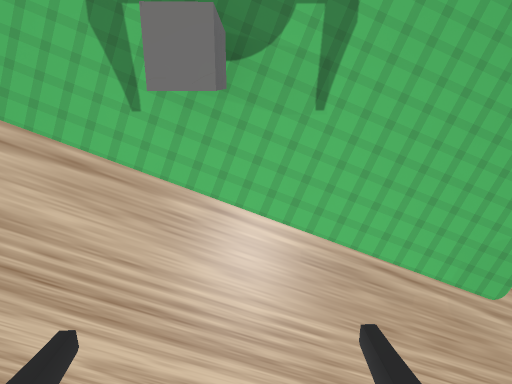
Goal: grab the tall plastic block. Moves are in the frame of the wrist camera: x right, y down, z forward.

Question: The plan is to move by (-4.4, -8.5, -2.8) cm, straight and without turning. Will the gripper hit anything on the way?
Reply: No.

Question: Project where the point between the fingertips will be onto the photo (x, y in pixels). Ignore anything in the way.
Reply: (37, 52)

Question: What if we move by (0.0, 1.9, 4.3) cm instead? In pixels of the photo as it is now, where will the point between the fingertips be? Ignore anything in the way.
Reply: (229, 337)

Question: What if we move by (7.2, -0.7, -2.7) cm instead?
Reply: (484, 352)

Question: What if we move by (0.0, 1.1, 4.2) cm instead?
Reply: (229, 320)

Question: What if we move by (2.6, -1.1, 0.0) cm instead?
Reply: (297, 302)
